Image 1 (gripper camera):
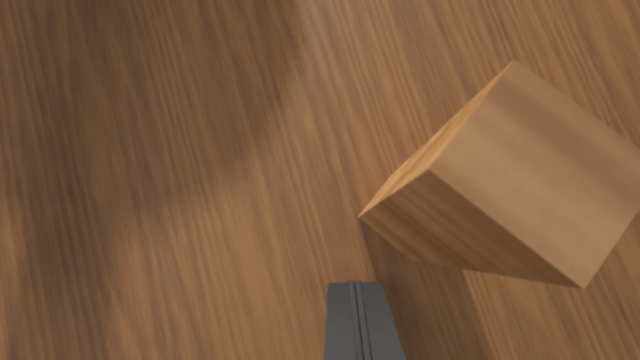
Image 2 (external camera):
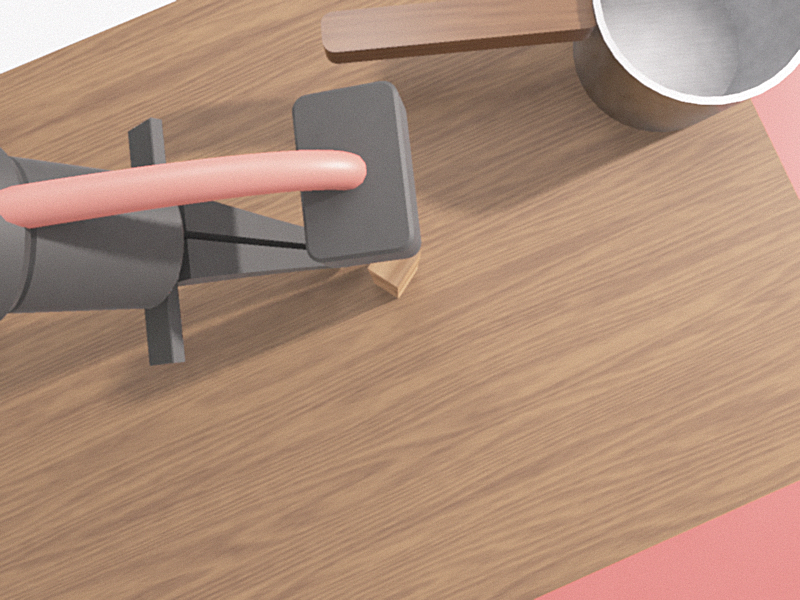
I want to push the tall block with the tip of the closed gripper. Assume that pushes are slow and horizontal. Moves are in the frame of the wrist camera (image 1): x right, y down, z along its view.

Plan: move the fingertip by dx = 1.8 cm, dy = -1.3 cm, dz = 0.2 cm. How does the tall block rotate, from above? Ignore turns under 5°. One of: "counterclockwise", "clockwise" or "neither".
counterclockwise
